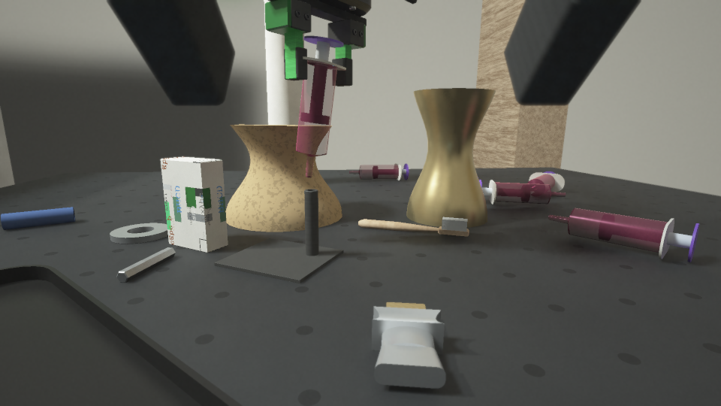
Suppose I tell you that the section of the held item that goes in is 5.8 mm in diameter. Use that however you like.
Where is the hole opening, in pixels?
(311, 190)
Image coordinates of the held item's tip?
(308, 176)
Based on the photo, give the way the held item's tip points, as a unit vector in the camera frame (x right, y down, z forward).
[-0.14, 0.96, 0.24]
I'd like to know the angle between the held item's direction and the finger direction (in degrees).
8
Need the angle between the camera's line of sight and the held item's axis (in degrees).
79
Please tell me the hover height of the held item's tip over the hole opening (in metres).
0.0050
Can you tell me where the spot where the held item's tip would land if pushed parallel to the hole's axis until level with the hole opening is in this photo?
(308, 183)
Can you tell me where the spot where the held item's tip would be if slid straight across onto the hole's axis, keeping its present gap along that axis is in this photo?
(311, 182)
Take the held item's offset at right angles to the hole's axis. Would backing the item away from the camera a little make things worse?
Yes
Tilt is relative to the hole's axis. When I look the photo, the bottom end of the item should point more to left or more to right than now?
right
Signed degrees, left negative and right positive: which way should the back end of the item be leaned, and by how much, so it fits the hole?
-7°
